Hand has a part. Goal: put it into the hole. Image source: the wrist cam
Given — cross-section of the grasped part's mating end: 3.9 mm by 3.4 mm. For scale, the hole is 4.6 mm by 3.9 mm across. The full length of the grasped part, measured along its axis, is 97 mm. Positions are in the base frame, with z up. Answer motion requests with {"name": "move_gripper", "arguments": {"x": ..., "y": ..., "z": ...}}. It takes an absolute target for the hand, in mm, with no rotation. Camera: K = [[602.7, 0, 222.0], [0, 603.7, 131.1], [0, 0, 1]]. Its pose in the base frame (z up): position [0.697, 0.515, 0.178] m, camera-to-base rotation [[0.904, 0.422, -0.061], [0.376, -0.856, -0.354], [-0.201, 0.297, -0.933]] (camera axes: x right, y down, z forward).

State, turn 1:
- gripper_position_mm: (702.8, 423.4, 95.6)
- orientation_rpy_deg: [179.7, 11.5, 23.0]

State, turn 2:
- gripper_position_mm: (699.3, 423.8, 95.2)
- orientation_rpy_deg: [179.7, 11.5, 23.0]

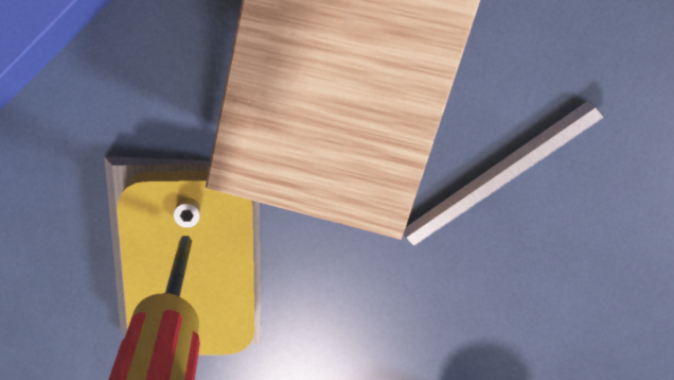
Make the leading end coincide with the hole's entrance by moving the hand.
{"name": "move_gripper", "arguments": {"x": 696.2, "y": 427.7, "z": 88.6}}

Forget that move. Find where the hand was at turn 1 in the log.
(702.8, 423.4, 95.6)

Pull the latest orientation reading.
[179.7, 11.5, 23.0]
